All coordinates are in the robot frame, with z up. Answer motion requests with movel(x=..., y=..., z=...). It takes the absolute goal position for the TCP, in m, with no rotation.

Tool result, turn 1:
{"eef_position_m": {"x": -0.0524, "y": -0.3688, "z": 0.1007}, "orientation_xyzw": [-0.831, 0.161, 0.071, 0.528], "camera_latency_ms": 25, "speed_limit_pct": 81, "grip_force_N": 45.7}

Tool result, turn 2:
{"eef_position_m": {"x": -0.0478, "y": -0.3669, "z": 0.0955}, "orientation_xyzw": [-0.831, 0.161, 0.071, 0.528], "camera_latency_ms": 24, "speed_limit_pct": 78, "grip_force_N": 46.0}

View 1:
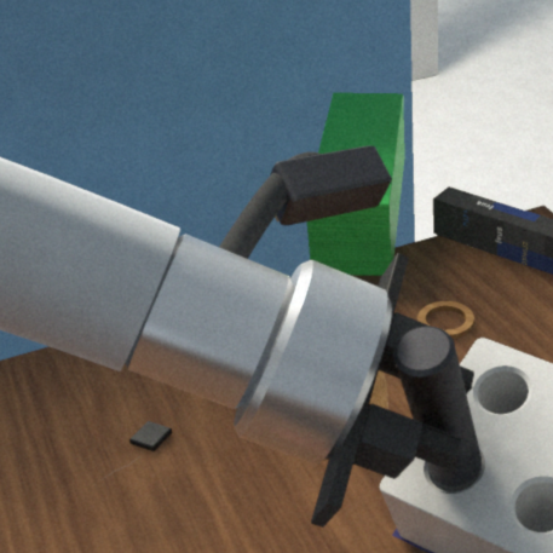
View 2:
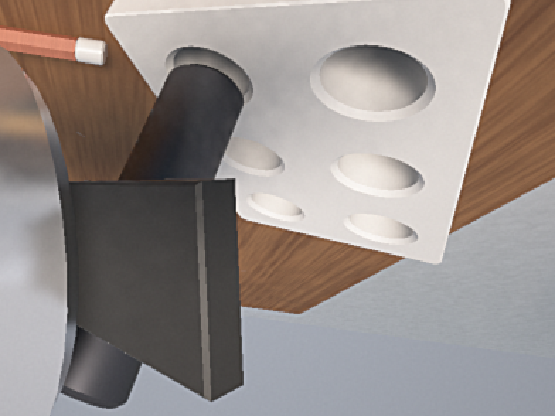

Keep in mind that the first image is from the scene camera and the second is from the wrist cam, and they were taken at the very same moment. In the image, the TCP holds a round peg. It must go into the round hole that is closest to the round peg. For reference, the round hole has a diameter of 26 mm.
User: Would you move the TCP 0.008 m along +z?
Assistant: movel(x=-0.0478, y=-0.3669, z=0.1035)
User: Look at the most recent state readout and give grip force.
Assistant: 46.0 N
